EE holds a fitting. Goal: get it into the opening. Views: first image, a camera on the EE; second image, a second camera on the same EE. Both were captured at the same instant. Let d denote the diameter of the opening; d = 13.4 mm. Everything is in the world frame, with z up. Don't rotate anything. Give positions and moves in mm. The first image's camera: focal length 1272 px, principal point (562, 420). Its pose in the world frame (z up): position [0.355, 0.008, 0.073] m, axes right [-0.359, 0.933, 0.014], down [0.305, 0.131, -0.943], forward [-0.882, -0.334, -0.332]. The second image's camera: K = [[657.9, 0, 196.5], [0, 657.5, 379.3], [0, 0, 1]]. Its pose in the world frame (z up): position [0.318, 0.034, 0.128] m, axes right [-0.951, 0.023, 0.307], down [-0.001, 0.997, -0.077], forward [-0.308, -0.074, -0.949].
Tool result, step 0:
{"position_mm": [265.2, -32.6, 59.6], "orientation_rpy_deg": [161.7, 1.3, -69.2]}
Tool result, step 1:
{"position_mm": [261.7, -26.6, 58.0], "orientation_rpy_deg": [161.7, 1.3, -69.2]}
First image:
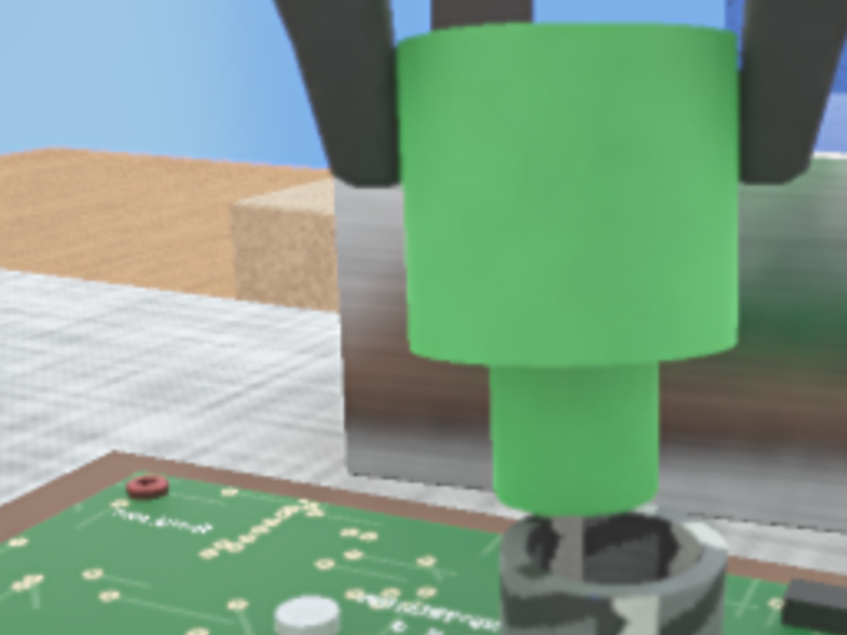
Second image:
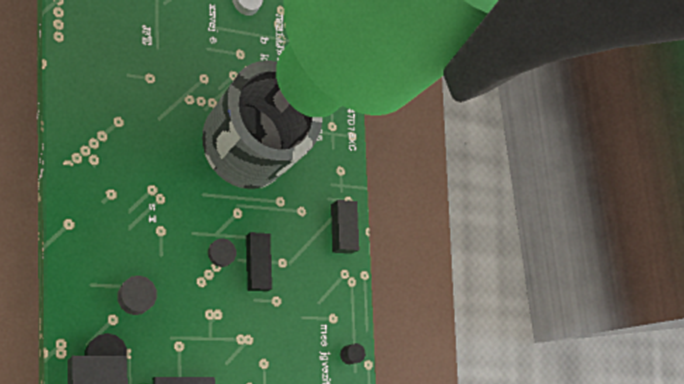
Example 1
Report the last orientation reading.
[161.7, 1.3, -69.2]

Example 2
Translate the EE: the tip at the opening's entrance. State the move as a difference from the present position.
[5.5, 5.1, -1.1]

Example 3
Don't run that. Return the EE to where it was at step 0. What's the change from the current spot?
[3.5, -6.0, 1.6]
